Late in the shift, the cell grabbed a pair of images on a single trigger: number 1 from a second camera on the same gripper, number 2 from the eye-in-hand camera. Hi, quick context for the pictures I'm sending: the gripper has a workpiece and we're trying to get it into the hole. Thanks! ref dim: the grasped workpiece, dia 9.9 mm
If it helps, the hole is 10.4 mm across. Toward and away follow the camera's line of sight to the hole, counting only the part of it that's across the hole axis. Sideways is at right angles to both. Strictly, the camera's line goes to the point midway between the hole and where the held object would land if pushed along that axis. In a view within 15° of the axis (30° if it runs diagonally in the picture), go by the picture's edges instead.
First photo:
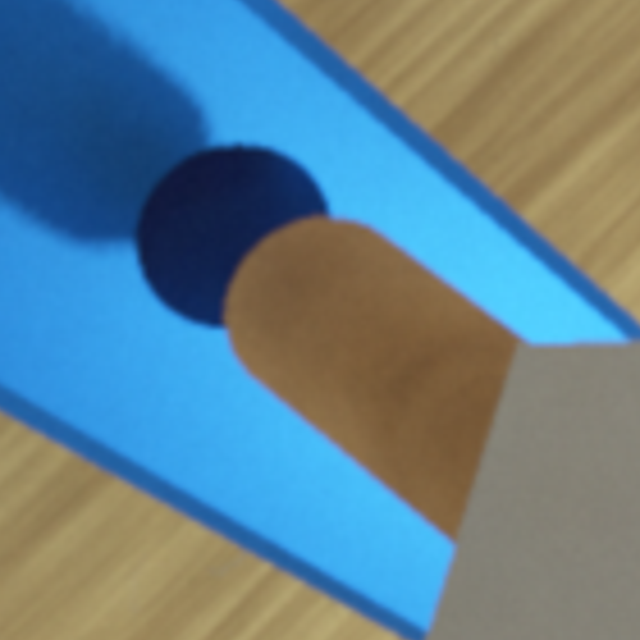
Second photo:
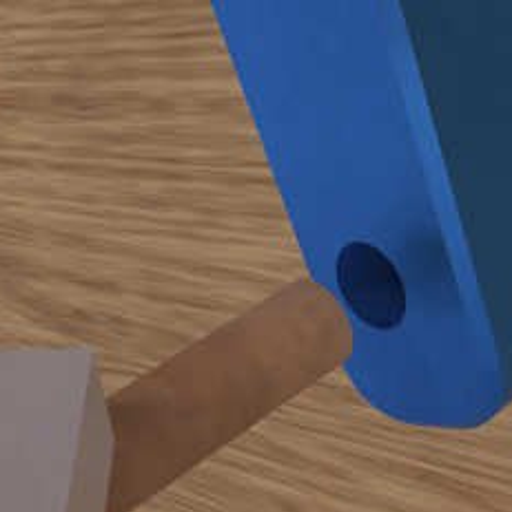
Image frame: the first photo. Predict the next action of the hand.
It's lined up and straight, so slide it straight in.
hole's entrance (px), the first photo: (237, 238)
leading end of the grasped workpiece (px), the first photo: (323, 309)
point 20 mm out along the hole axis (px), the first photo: (451, 404)
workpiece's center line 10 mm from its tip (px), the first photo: (432, 395)
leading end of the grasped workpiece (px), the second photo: (318, 322)
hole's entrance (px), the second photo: (370, 286)
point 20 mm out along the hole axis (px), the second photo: (241, 371)
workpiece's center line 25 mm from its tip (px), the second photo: (139, 440)
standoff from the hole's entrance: 8.7 mm
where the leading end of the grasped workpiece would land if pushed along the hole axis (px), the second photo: (371, 287)
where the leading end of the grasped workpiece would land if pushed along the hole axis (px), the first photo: (233, 239)
